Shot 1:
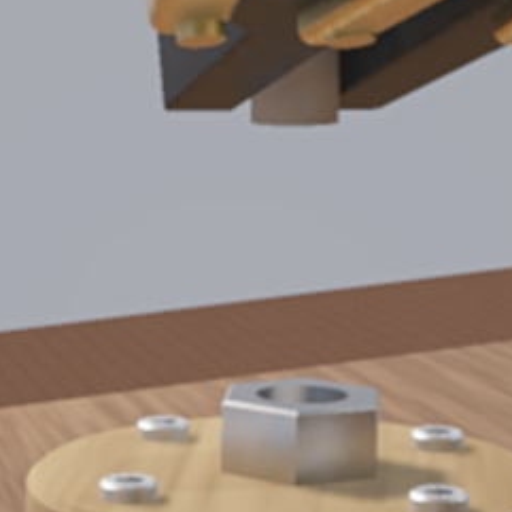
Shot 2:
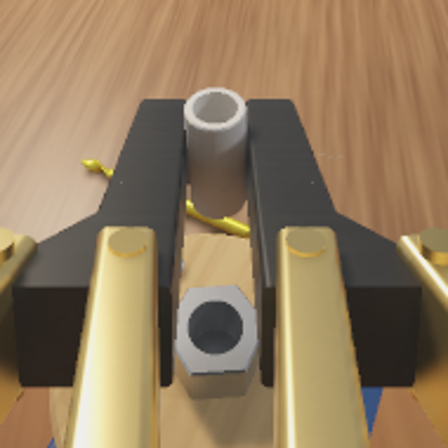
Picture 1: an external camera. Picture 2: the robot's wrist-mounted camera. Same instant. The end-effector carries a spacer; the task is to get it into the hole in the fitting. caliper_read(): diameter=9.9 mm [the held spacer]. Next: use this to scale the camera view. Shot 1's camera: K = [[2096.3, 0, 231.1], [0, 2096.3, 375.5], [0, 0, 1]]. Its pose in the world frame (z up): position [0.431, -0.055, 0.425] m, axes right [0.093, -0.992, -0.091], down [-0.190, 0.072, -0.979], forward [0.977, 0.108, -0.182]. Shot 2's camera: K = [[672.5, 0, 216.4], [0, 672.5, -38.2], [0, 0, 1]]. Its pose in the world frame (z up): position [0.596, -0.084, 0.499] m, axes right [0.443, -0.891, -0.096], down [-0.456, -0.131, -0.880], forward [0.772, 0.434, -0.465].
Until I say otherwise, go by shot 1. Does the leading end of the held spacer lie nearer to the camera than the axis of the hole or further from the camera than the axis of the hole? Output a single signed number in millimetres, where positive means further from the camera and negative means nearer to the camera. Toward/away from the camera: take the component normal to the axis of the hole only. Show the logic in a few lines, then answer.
Shot 1: tip at [294, 122], hole at [302, 394]
Shot 2: tip at [218, 195], hole at [215, 326]
Let g be the gap along the axis, d the offset away from shot 1's camera, and s the offset to the right in shot 1
s ≈ -1.5 mm
In shot 1 it looks 30.8 mm out along the axis: 0.98 g + 0.2 d = 30.8
In shot 2 it looks 20.1 mm out along the axis: 0.51 g + 0.79 d - 0.34 s = 20.1
Solving: g = 30.4 mm, d = 5.2 mm
=> +5.2

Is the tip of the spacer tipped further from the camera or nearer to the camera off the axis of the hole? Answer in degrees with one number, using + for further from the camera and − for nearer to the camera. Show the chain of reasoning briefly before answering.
If it were straight, the spacer would be seen about 86° from end-on
It's seen about 85° from end-on
Its back end leans 86 - 85 = 1° nearer to the camera, so its tip points further from the camera
=> +1
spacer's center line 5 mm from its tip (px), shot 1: [294, 78]
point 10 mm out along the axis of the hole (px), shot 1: [304, 307]
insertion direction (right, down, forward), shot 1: [-0.02, 0.98, 0.19]
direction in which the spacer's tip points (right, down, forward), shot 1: [0.01, 0.98, 0.20]
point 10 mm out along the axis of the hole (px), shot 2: [215, 294]
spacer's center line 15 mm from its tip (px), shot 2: [216, 133]
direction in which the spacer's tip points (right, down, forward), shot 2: [0.03, 0.86, 0.51]
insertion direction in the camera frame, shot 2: [0.00, 0.86, 0.51]
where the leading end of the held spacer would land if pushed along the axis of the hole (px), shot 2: [218, 300]
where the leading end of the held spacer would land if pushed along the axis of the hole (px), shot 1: [289, 385]
